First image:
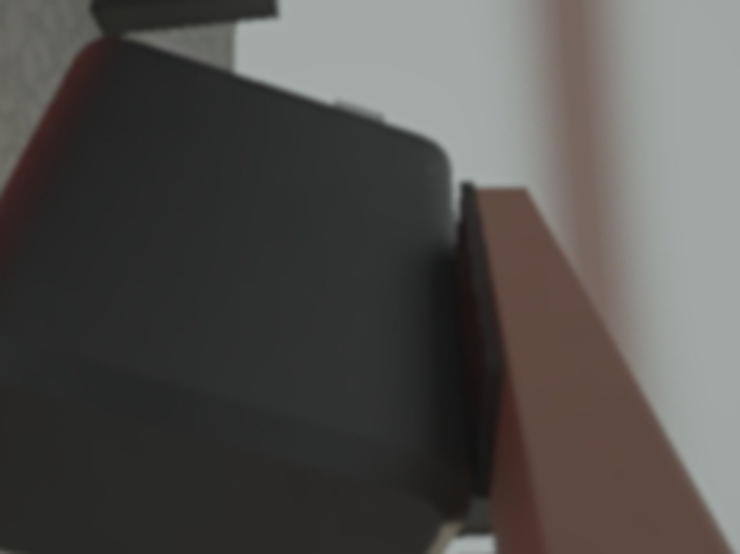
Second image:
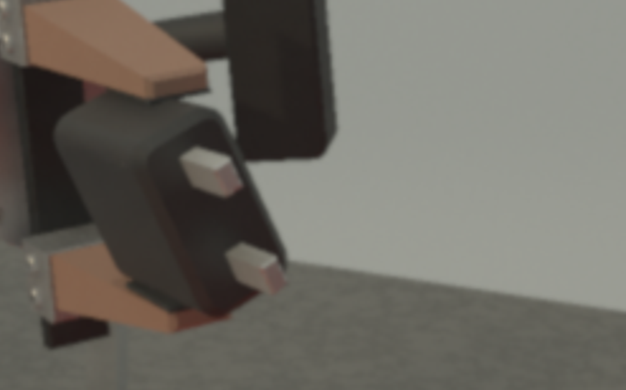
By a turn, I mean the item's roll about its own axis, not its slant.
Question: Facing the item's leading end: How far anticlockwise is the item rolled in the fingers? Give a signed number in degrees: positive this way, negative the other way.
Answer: +19
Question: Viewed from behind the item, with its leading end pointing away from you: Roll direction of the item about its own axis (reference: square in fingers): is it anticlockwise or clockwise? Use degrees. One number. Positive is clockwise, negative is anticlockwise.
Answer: +19
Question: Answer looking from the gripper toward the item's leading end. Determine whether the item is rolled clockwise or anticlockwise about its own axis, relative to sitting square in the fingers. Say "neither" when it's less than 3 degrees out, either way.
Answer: clockwise
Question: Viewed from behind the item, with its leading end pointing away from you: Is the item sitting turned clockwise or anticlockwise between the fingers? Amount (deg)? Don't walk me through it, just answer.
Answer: clockwise, 19 degrees
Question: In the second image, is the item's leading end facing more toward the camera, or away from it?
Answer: toward
